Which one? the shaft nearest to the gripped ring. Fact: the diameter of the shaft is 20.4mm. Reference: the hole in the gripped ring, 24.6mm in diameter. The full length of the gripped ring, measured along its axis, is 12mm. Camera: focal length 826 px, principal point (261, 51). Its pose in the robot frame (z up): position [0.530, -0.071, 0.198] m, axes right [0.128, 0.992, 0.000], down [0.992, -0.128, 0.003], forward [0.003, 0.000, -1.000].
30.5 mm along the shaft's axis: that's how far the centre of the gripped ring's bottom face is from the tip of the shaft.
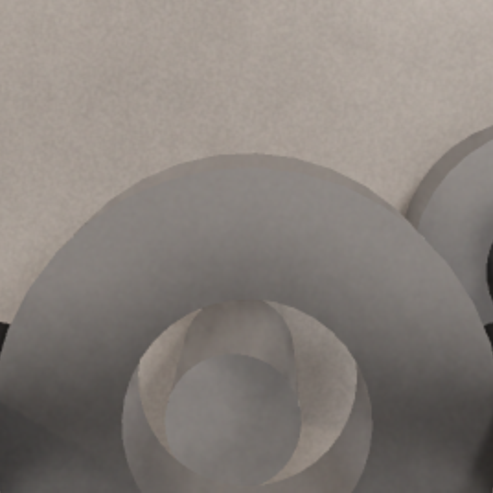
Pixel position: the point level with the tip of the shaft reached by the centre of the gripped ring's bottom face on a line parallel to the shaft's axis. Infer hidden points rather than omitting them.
(251, 295)
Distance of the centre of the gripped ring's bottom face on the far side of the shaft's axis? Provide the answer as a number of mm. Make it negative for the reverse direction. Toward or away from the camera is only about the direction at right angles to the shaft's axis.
-19.0
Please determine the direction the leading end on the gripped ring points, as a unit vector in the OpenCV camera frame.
[-0.01, 0.00, 1.00]
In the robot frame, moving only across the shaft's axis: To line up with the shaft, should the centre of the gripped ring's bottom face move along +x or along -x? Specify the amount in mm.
+x, 18.4 mm
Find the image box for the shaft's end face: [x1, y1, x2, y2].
[165, 354, 301, 489]
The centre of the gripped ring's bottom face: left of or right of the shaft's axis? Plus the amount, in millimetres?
right, 1.5 mm
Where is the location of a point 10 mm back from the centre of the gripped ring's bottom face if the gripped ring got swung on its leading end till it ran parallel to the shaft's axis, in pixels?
(246, 416)
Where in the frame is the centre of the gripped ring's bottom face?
(247, 376)
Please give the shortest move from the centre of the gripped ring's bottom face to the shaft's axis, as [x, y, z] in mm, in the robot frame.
[18.4, -5.1, 0.0]
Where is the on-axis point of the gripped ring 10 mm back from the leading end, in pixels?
(247, 416)
